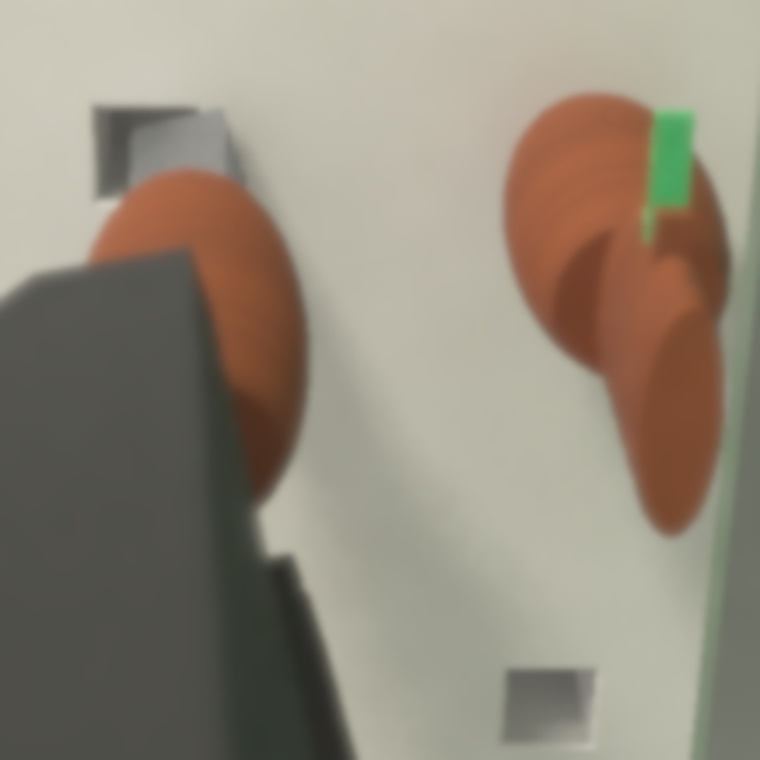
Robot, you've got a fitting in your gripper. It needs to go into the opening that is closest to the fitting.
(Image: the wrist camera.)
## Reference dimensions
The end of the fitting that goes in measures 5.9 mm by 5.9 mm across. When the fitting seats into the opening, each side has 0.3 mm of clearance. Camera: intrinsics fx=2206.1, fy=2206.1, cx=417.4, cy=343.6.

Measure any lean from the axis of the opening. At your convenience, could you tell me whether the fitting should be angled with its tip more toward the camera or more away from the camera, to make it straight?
Away

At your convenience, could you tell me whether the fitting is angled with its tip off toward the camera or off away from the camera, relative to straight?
Toward

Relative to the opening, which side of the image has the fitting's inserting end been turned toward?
Left

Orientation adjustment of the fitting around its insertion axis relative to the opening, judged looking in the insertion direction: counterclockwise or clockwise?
clockwise

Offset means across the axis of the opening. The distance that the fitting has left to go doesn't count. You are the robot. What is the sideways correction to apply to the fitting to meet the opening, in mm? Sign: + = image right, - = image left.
-3 mm

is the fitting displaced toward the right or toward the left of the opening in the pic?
toward the right

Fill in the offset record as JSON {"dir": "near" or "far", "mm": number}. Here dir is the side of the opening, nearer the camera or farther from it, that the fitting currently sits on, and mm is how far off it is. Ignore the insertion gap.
{"dir": "near", "mm": 1}

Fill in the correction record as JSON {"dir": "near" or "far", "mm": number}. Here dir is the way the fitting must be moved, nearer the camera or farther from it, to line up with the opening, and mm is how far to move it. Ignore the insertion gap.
{"dir": "far", "mm": 1}

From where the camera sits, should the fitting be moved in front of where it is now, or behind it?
behind
